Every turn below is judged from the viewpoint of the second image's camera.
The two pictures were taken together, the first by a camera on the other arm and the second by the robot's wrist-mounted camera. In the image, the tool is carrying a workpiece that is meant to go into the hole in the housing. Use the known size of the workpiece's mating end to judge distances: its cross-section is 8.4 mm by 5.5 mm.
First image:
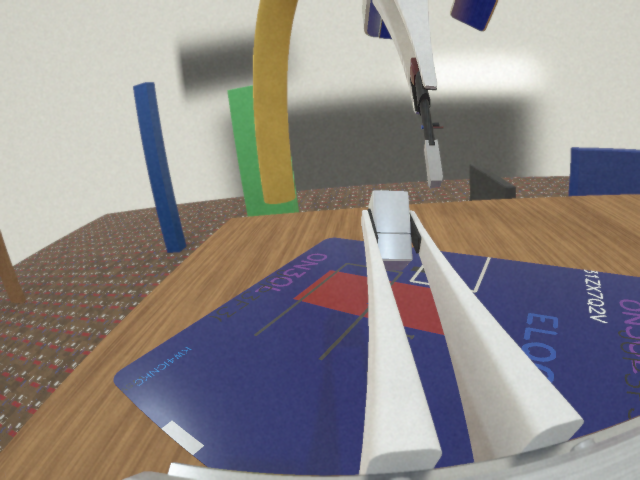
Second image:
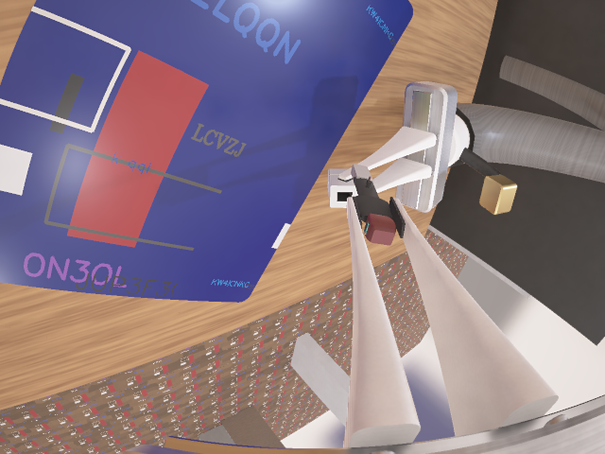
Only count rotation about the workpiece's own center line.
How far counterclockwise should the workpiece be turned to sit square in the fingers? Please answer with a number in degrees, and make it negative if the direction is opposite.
10
